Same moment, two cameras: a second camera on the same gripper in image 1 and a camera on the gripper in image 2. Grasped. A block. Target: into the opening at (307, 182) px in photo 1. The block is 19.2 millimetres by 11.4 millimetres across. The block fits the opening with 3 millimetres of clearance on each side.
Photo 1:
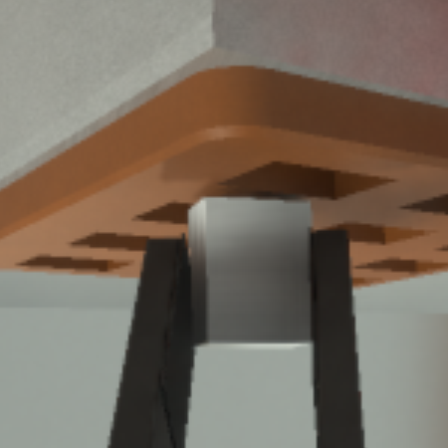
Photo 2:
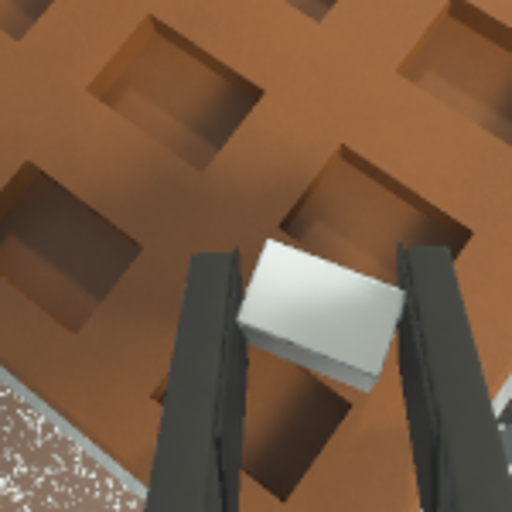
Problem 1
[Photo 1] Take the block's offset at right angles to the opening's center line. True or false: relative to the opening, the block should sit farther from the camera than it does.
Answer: False
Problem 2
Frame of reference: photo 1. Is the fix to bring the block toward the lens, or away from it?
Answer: Toward the lens, 10 mm.
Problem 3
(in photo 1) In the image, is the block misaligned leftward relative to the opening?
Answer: Yes
